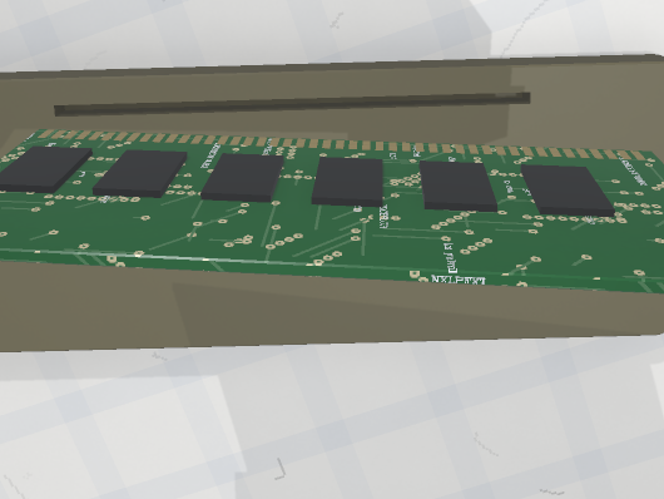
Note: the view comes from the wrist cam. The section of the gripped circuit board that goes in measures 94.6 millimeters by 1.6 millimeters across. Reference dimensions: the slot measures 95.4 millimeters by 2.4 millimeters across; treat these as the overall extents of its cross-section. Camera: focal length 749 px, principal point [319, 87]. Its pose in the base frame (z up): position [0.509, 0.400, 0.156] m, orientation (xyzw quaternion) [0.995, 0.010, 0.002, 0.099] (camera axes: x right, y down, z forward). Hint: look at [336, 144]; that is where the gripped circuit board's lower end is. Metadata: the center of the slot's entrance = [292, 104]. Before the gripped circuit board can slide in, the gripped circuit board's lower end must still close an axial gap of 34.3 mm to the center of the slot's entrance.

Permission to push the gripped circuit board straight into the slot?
No. Tilt the gripped circuit board's rear end 5° right and 5° up in the image, pivoting on its leading end. Twist it 2° counterclockwise, as seen from its rear end. Move the gripped circuit board 8.0 mm left and 1.4 mm down in the image. Then guide it straight in.
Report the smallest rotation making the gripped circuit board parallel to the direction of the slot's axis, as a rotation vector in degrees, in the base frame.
[-5, 5, 0]
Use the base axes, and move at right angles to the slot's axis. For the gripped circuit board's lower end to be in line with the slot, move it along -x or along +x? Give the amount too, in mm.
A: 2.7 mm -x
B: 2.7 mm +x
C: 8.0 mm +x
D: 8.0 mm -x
D
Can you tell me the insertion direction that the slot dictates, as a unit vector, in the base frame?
[0.00, 0.00, -1.00]
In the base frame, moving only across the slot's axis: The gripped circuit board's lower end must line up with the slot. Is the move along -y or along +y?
-y
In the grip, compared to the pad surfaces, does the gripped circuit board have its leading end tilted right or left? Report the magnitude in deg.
4° right
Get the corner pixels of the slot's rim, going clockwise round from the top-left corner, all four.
[62, 105], [522, 92], [521, 104], [63, 116]
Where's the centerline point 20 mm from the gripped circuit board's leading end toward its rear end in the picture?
[327, 198]
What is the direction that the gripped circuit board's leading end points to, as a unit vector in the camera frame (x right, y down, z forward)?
[0.08, -0.28, 0.96]
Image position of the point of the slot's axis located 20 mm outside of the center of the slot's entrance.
[288, 129]
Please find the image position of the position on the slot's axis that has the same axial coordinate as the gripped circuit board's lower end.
[284, 152]
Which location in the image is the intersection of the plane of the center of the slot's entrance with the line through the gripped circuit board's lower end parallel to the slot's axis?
[332, 97]
